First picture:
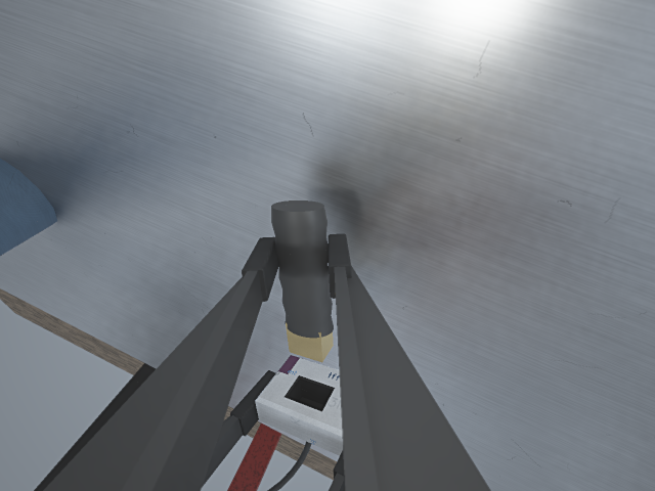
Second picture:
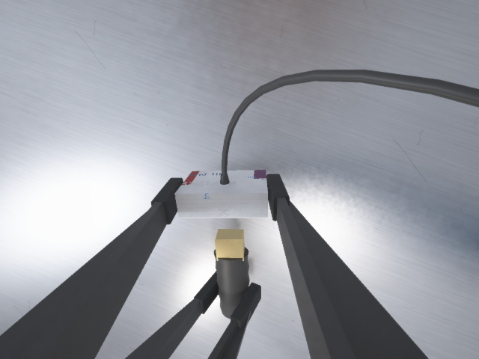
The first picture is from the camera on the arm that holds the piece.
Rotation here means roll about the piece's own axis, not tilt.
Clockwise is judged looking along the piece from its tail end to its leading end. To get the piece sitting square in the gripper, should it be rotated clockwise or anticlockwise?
anticlockwise
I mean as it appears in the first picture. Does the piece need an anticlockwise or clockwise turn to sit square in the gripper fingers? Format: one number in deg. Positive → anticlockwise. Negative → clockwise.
+25
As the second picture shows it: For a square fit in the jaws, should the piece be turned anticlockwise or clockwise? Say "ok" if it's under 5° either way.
clockwise
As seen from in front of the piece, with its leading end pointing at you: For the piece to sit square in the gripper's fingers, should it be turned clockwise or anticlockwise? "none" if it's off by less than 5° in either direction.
clockwise
